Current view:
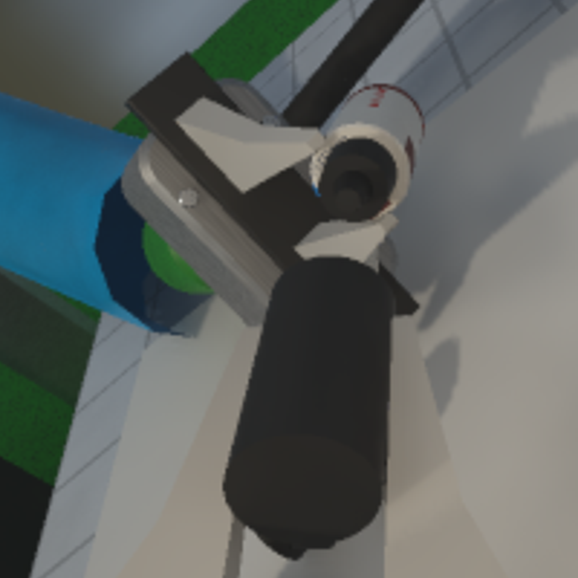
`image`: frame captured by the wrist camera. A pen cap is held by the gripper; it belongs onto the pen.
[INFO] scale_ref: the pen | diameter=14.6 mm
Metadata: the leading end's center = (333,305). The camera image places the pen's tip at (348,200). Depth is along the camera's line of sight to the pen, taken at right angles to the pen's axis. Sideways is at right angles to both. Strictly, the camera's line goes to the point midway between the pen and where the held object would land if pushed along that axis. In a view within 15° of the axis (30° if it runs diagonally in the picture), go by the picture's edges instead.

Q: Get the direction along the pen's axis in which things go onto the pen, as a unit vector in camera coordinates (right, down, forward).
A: [0.03, -0.28, 0.96]

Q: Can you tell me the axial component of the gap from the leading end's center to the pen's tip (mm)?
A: 29.3 mm

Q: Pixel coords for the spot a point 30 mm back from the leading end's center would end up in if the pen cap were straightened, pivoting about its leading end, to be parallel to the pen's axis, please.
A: (297,403)

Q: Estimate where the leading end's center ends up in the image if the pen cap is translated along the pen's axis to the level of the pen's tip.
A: (357,241)

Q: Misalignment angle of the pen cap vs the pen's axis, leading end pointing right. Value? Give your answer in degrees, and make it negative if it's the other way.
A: -7

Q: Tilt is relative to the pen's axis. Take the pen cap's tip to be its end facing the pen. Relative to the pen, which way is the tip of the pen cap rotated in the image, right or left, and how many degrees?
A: Left, 7 degrees

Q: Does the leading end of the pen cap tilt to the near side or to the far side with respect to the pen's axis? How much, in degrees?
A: near side, 13°

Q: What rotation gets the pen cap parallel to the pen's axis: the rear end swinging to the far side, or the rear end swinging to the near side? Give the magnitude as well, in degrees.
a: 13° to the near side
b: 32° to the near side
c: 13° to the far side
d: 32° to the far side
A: a

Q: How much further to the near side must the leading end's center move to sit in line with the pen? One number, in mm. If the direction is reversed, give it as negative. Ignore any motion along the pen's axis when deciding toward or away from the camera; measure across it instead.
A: 6.6

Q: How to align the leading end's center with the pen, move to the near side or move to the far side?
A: near side
